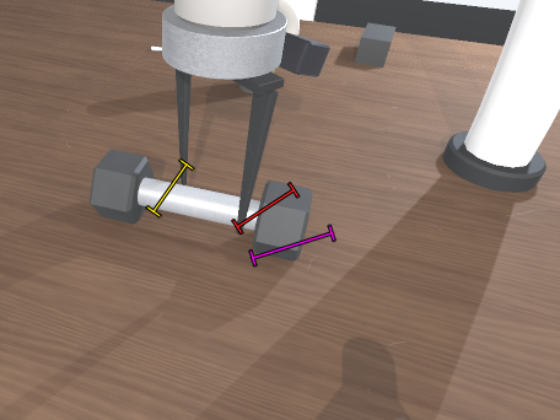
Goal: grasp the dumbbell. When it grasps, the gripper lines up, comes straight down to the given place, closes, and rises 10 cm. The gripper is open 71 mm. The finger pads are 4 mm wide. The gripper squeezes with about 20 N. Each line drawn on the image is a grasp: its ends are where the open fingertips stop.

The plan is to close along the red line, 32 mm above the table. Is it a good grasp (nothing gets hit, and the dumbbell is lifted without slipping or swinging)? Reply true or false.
false
